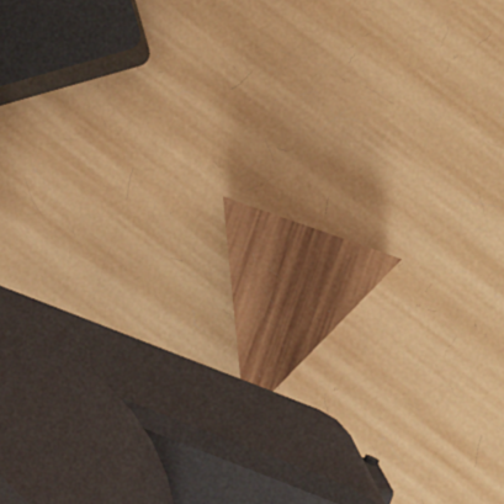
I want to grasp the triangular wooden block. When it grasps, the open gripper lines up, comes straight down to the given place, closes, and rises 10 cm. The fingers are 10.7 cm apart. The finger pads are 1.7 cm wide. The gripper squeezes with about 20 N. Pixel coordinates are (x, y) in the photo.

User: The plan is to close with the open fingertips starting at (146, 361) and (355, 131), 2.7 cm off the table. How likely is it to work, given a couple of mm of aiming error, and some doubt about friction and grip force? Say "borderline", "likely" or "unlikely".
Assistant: unlikely
